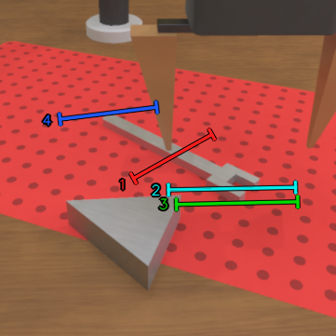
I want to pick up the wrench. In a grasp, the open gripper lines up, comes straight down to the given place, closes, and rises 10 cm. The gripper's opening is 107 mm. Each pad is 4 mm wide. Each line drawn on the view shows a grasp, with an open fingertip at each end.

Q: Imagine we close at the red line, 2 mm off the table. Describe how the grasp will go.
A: It's held firmly, and lifts cleanly.
